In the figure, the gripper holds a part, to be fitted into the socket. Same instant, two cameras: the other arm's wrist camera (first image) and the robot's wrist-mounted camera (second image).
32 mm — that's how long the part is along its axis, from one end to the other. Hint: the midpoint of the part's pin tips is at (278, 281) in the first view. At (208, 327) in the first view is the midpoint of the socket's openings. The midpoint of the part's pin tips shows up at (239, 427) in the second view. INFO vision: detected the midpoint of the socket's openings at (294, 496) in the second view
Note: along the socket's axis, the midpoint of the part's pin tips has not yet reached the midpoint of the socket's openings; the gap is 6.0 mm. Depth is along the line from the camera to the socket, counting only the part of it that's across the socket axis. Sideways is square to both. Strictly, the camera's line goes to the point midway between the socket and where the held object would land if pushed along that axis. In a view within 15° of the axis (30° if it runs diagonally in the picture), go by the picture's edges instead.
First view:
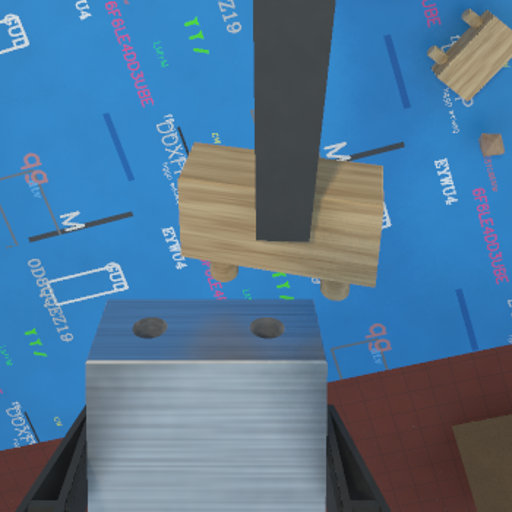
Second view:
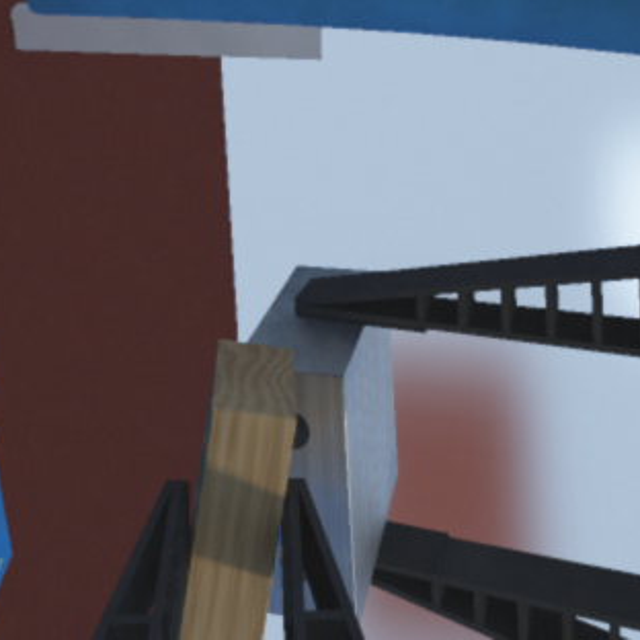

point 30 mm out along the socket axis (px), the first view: (208, 198)
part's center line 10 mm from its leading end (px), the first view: (279, 249)
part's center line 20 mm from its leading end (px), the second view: (236, 497)
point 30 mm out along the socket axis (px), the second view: (244, 616)
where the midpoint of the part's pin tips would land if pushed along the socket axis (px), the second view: (249, 409)
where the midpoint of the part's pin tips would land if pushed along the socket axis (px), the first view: (278, 305)
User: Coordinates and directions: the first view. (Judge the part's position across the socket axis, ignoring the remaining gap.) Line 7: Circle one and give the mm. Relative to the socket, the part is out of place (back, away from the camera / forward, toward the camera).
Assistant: Back, away from the camera, 8.7 mm
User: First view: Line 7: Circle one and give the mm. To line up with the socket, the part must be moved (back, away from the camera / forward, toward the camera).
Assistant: Forward, toward the camera, 8.7 mm
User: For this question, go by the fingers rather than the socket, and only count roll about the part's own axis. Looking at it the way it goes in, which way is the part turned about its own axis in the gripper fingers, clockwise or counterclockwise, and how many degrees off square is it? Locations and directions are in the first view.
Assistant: 9° clockwise
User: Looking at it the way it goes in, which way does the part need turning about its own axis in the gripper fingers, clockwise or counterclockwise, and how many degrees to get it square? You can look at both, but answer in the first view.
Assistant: 9° counterclockwise
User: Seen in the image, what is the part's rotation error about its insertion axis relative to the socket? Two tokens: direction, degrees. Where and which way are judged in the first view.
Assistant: clockwise 12
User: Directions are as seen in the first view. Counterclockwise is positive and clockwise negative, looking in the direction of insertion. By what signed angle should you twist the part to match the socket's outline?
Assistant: +12°
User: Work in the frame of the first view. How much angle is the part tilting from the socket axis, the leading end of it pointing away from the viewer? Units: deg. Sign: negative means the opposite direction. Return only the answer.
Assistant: 18
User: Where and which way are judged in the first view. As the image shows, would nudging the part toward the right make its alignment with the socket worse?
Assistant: Yes
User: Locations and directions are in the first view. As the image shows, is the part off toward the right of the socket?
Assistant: Yes
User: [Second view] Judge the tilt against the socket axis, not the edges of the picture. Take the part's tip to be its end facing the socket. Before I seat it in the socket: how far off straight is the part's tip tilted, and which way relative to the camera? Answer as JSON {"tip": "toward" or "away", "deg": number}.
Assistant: {"tip": "away", "deg": 8}
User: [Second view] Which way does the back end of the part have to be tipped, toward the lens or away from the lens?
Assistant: Away from the lens
